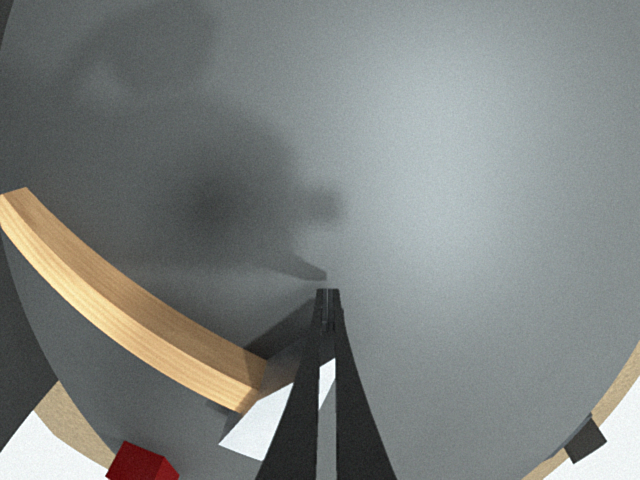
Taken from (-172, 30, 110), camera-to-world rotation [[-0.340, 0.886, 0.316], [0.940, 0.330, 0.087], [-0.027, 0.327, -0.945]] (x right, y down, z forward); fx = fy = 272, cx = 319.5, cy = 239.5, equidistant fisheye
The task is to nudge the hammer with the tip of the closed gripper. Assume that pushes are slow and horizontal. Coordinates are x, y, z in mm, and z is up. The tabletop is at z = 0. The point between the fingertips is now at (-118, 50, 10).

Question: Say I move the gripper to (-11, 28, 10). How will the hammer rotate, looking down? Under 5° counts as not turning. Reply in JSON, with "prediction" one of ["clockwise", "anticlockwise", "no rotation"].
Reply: {"prediction": "anticlockwise"}

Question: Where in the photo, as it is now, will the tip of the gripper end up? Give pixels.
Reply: (234, 410)

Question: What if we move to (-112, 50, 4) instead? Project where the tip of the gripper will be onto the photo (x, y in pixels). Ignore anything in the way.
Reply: (323, 295)

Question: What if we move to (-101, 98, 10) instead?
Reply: (405, 348)

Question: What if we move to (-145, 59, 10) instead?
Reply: (373, 243)
